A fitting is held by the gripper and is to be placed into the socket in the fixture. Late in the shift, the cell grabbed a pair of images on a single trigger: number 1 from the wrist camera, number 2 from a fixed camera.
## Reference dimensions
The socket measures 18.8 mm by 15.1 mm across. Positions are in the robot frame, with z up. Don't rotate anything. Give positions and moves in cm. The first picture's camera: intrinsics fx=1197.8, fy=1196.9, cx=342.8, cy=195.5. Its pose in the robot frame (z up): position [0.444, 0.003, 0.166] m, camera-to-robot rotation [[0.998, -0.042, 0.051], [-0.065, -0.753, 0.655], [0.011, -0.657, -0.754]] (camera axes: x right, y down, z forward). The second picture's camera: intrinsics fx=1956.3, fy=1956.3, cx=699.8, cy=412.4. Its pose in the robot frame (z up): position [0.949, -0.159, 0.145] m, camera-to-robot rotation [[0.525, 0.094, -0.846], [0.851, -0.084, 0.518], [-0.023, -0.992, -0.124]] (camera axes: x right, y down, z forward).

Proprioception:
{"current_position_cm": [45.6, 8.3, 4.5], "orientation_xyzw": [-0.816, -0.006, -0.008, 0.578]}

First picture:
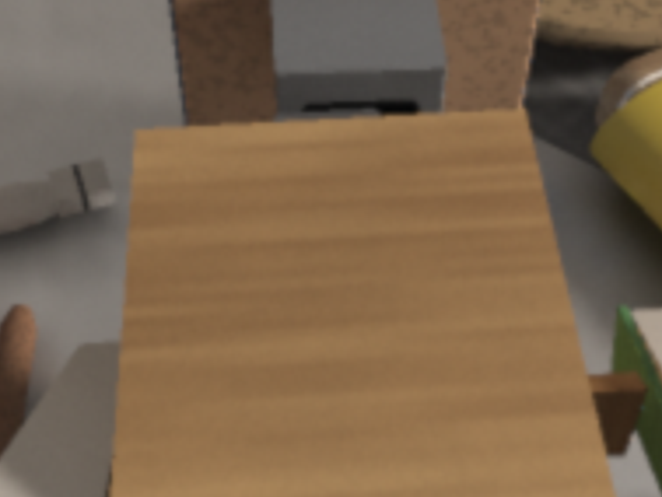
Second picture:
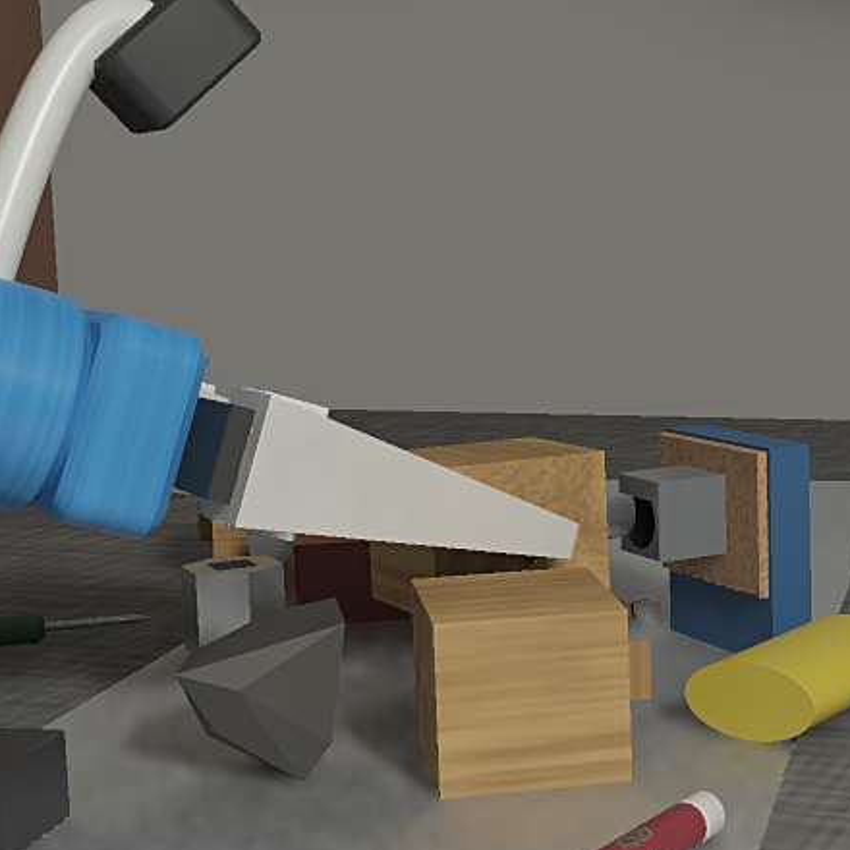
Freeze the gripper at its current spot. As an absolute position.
[45.6, 8.3, 4.5]
